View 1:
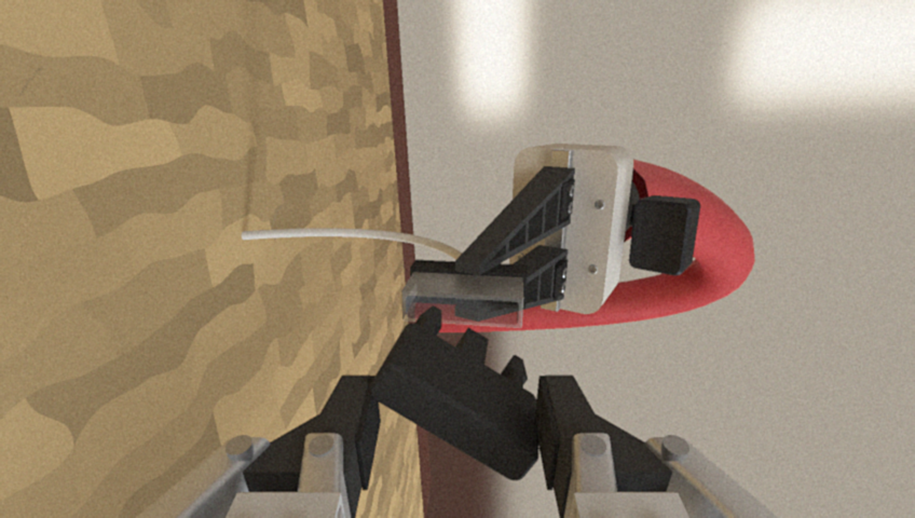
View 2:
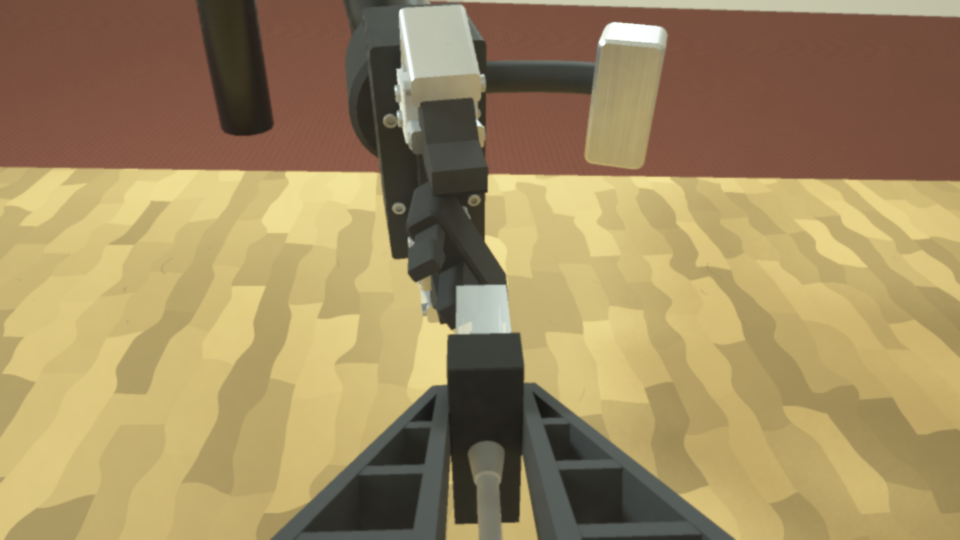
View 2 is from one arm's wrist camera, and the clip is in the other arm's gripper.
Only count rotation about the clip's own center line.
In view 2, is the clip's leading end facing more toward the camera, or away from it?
toward

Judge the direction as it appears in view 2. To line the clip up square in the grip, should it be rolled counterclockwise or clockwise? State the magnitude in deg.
clockwise, 30°

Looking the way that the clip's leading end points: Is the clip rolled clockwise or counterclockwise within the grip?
clockwise
